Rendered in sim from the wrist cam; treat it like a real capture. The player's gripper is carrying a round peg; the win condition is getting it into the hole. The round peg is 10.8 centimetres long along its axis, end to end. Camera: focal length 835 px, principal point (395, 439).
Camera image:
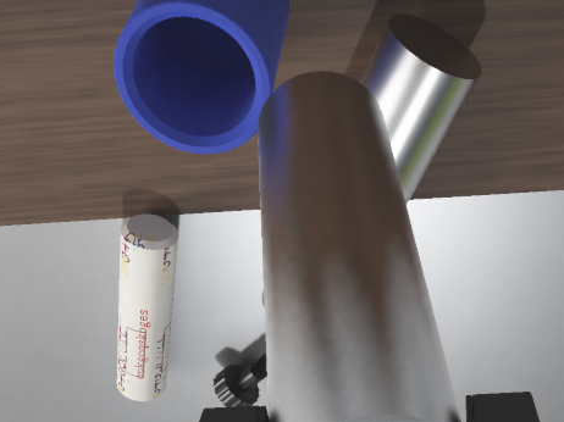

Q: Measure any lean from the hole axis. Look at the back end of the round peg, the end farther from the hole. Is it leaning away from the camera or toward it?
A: Toward it
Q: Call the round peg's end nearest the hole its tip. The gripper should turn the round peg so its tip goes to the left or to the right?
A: So the tip goes to the right.
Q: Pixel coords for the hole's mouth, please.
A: (193, 83)
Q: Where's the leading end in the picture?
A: (322, 134)
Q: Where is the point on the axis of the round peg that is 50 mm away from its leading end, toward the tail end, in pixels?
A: (340, 259)
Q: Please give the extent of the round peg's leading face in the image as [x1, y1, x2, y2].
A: [257, 71, 385, 192]
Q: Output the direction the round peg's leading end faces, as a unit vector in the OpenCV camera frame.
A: [-0.13, -0.73, 0.67]
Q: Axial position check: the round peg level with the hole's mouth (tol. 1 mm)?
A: no
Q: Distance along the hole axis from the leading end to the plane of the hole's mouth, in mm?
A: 21 mm
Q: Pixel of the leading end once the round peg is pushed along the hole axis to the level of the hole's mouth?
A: (326, 93)
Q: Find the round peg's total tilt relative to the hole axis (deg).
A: 7 degrees
